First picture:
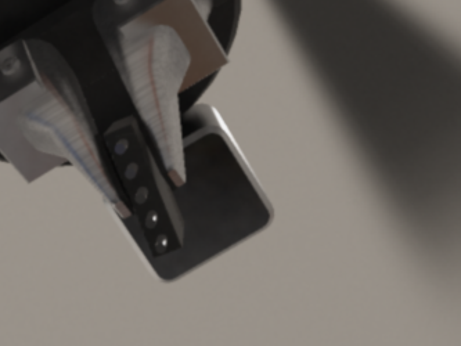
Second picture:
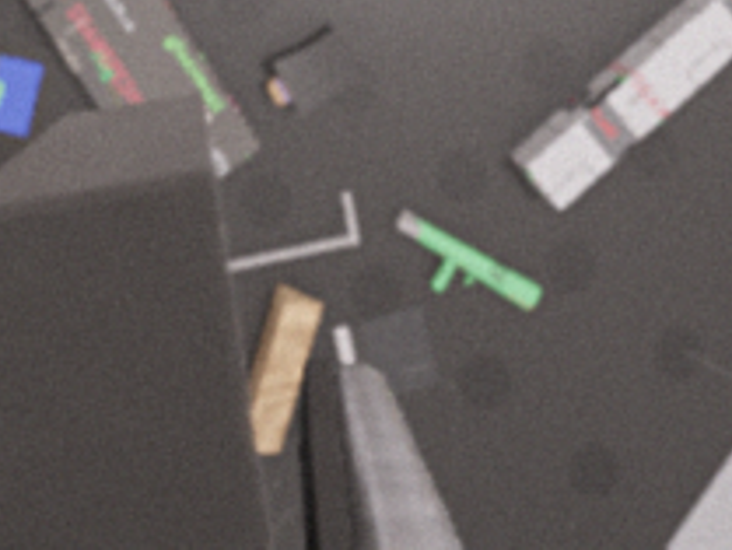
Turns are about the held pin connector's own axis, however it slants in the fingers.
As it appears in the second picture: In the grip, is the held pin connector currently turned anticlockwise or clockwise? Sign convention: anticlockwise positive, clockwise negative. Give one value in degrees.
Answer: 9

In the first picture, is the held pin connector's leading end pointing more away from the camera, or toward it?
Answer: Toward

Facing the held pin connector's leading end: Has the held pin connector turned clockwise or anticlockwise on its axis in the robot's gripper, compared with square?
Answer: Clockwise
